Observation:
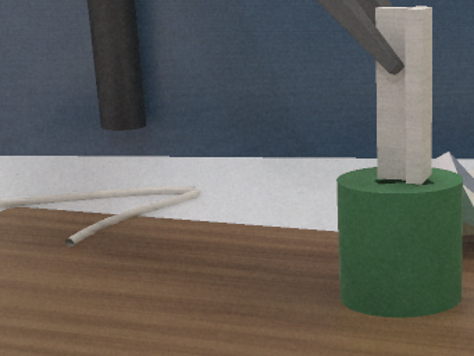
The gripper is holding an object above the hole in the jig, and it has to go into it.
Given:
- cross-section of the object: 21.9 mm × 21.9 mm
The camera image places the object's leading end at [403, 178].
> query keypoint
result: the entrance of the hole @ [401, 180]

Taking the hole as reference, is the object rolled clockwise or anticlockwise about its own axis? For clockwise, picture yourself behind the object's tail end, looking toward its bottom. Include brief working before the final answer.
Across its bottom, its midline runs from [379, 176] to [426, 179]
Matched to the hole, that would run from [379, 179] to [426, 176]
So it's rolled about 30° clockwise
So: clockwise
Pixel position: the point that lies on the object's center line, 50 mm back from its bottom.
[402, 65]
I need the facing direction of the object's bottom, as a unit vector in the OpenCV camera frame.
[0.00, 0.95, 0.32]
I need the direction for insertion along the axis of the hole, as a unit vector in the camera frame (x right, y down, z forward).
[0.00, 0.94, 0.33]
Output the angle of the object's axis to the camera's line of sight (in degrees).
78°
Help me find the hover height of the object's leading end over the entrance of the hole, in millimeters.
1.6 mm
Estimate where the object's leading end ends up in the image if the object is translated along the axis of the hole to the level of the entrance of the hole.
[403, 181]
